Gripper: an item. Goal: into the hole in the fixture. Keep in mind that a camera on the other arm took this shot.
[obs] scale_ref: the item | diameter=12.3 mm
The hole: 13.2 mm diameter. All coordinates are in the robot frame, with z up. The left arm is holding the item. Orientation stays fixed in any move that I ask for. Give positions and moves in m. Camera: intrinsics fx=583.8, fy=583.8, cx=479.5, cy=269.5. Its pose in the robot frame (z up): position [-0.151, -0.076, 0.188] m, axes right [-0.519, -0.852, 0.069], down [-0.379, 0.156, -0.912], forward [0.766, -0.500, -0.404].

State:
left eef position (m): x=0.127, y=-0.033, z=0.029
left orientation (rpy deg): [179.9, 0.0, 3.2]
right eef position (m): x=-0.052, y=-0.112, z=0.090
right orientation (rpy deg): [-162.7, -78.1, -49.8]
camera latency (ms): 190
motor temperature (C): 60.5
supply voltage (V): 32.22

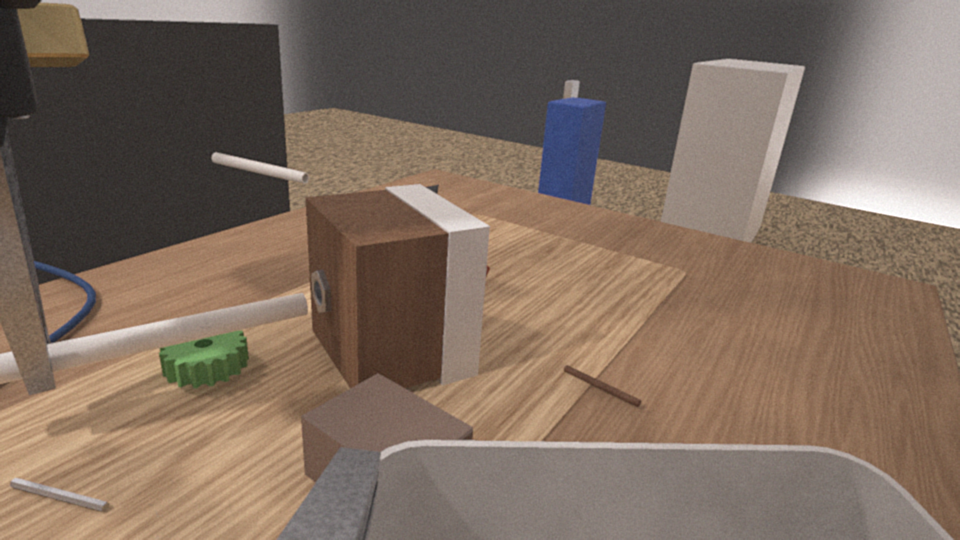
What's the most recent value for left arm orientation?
[179.9, 0.0, 3.2]
